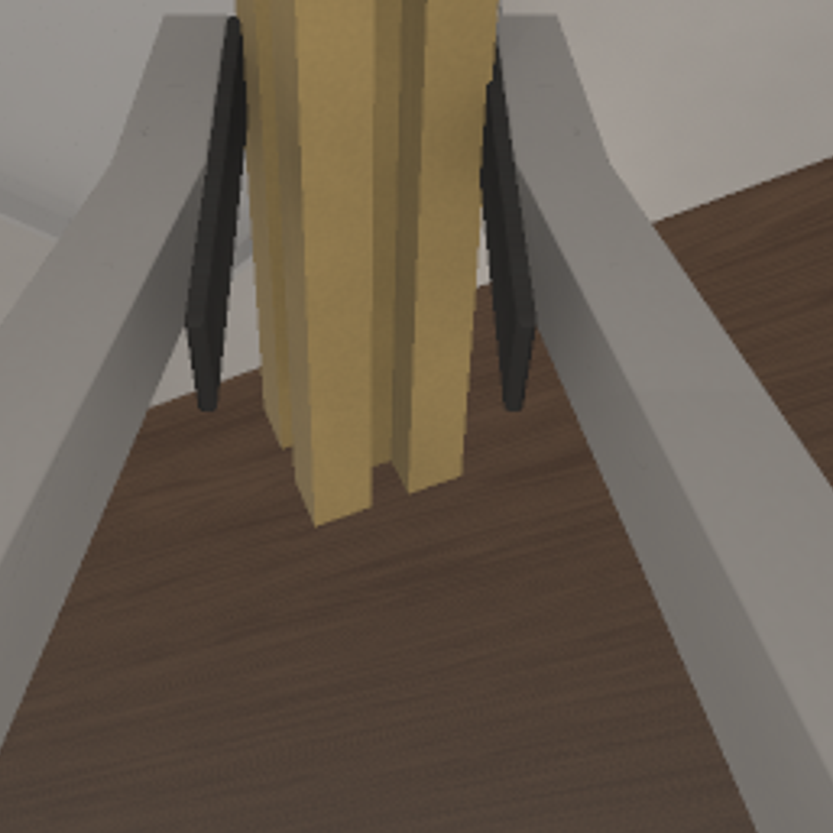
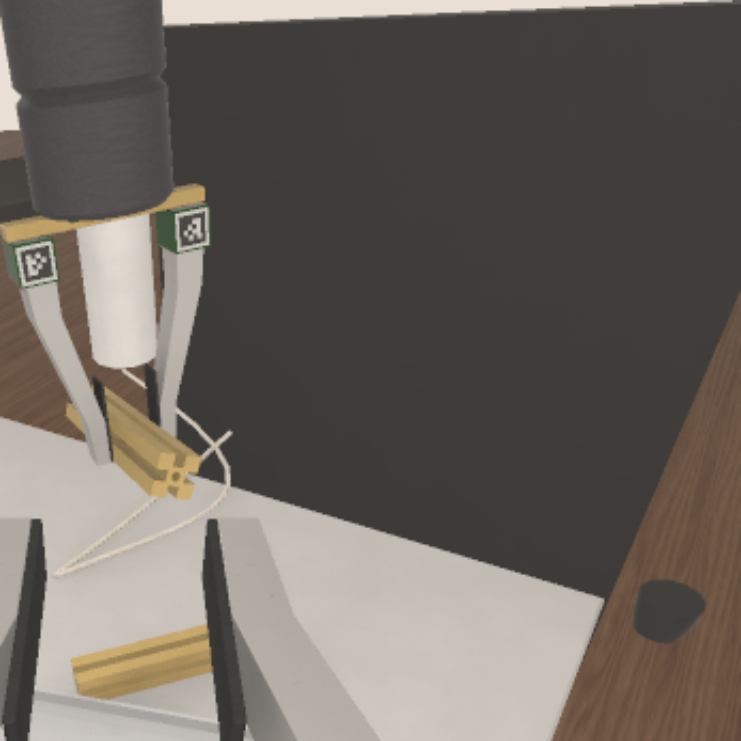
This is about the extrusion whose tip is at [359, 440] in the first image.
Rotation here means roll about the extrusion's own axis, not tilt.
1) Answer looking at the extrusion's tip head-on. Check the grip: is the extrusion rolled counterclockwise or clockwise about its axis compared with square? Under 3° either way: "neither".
Clockwise
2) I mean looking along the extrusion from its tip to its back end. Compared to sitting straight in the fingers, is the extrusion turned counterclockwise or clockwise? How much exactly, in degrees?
22° clockwise
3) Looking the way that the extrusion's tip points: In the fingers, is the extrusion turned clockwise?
No
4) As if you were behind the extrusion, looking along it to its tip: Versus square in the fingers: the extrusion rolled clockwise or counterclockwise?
Counterclockwise
